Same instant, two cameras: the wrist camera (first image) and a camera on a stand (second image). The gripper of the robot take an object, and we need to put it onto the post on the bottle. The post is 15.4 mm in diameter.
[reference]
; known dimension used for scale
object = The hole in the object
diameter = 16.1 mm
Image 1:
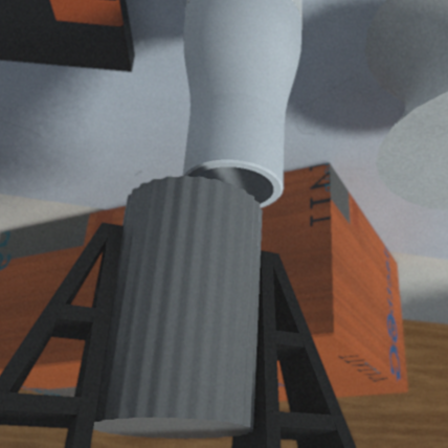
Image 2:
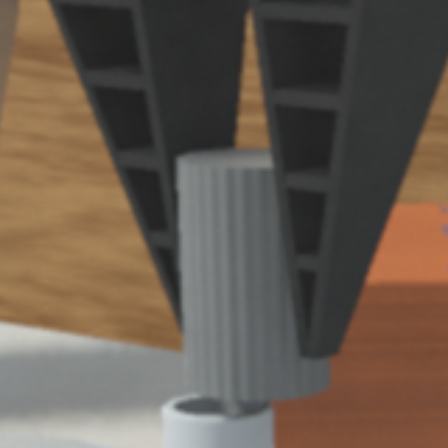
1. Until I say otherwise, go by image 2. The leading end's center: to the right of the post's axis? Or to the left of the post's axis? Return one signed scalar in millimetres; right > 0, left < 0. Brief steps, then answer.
Leading end at [258, 384], post at [217, 405]
Gap along the axis ≈ 3.1 mm
Pushed straight on, it lands at [258, 406]
Its miss has a component of 41.0 px right
Scale that way ≈ 7.18 px/mm
Offset = 41.0 / 7.18 = 5.7 mm
=> +5.7
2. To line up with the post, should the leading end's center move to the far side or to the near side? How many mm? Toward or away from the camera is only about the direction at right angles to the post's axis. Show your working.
Image 2: leading end at [258, 384], post at [217, 405]
Image 1: leading end at [195, 210], post at [232, 188]
Let g be the gap along the axis, d the offset away from image 2's camera, and s the offset to the right in image 2
s ≈ 5.7 mm
In image 2 it looks 2.8 mm out along the axis: 0.97 g + 0.23 d = 2.8
In image 1 it looks -5.4 mm across the axis (right is positive): 0.48 d - 0.88 s = -5.4
Solving: g = 3.1 mm, d = -0.8 mm
=> Far side, 0.8 mm
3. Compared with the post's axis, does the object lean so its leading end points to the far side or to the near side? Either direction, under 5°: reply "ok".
ok
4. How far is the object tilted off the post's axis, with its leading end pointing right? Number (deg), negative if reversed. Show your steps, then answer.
Leading end at [258, 384]
30 mm back along its center line: [253, 166]
If it were straight, that would be at [253, 166]
The difference has a component of 0.0 px left
At about 7.42 px/mm, that's 0.0 / 7.42 = 0.0 mm
Its back end leans asin(0.0 / 30) = 0° that way
=> 0
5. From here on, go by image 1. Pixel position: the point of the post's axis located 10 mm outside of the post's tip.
[228, 248]
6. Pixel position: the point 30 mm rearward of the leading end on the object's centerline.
[173, 419]
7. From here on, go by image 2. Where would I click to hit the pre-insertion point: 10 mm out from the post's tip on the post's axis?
[215, 334]
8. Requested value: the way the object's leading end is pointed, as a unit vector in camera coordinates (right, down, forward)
[0.00, 0.94, 0.33]
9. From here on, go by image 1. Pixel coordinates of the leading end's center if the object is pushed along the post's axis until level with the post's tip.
[197, 192]
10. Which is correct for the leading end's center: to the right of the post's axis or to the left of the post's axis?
Left
